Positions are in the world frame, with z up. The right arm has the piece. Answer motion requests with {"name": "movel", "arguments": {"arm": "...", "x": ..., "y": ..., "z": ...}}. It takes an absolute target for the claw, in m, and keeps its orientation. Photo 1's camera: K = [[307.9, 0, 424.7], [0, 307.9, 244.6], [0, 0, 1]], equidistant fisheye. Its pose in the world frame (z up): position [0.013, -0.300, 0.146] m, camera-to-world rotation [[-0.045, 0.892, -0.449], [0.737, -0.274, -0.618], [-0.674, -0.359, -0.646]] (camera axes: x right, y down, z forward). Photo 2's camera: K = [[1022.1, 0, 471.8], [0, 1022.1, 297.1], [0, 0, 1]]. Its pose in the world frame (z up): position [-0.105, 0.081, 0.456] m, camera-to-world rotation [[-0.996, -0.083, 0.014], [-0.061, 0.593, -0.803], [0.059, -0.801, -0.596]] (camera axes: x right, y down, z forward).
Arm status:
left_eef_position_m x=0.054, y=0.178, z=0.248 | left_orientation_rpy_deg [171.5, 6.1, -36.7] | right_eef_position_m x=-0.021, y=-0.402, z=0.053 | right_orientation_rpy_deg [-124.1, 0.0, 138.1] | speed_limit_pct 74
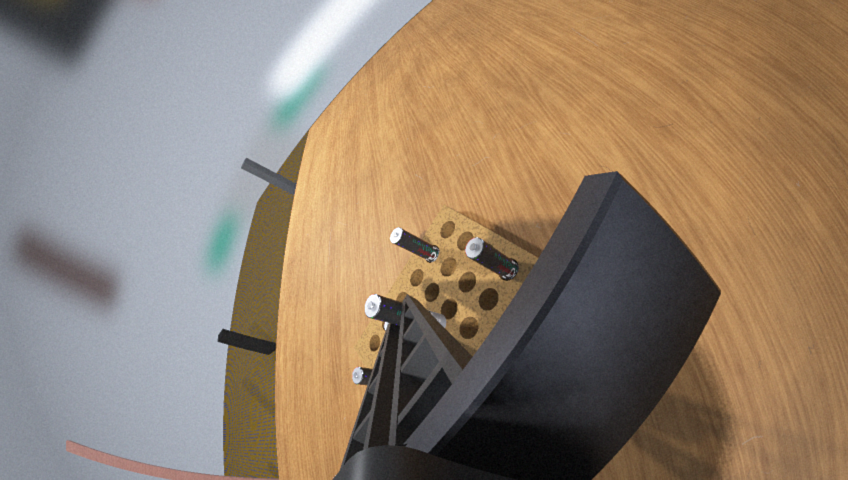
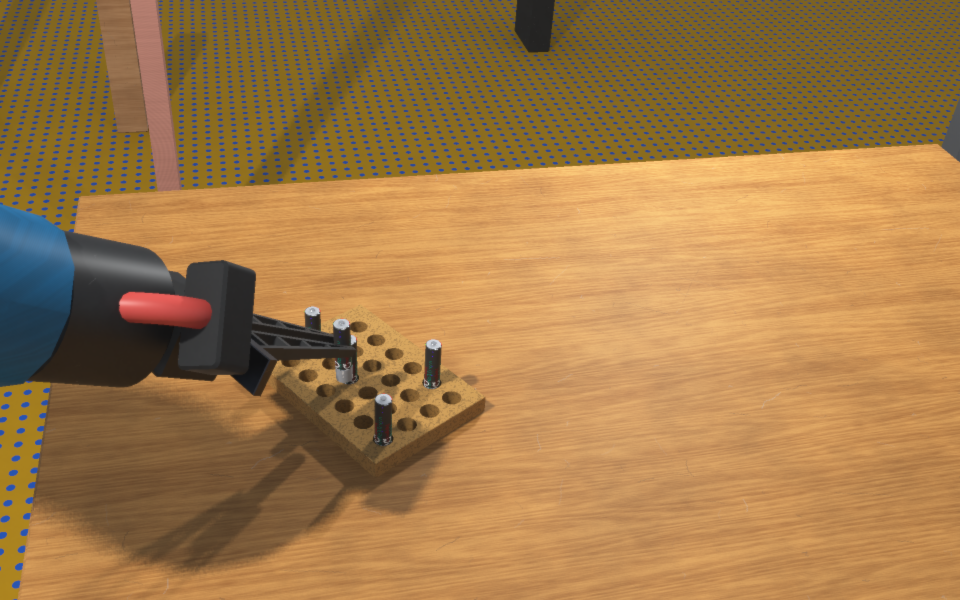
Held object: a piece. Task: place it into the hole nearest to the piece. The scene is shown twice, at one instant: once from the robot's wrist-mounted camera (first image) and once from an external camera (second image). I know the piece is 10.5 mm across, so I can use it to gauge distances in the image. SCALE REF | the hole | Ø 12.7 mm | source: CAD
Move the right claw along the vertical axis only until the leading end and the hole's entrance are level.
{"name": "movel", "arguments": {"arm": "right", "x": -0.021, "y": -0.402, "z": 0.034}}
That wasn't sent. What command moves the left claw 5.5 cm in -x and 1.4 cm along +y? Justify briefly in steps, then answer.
Now at x=0.054, y=0.178, z=0.248
Move by x=-0.055, y=0.014, z=0.000
x: 0.054 - 0.055 = -0.001
y: 0.178 + 0.014 = 0.192
z: 0.248 + 0.000 = 0.248
So: {"name": "movel", "arguments": {"arm": "left", "x": -0.001, "y": 0.192, "z": 0.248}}
